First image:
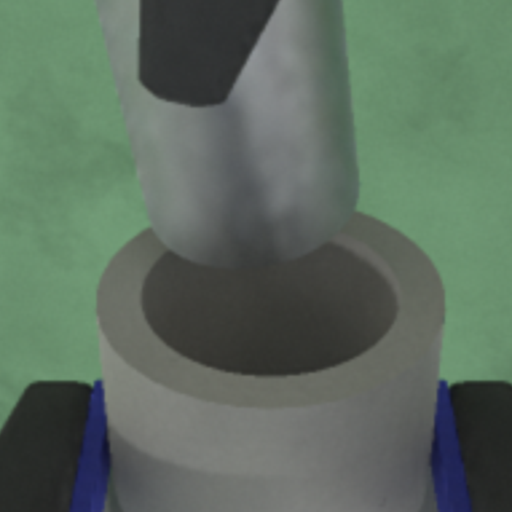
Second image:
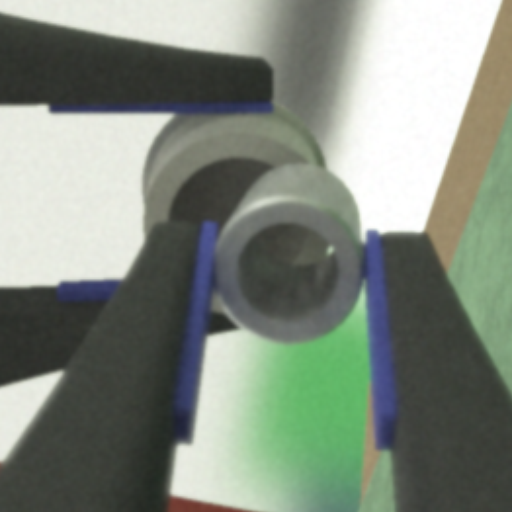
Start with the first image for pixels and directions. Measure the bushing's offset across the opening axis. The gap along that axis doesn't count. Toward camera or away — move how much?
8.9 mm toward the camera.
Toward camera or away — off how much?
8.9 mm away from the camera.
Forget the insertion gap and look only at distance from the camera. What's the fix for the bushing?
Move it toward the camera.
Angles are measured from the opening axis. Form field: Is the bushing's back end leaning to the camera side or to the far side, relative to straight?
The back end leans 8° to the camera side.
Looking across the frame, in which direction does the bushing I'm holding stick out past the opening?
To the left.
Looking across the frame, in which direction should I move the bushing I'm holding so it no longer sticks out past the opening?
To the right.
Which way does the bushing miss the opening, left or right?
left
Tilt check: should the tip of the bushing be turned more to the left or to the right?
left
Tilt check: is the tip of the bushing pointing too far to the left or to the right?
right
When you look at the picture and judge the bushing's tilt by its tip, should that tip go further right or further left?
The tip should go further left.
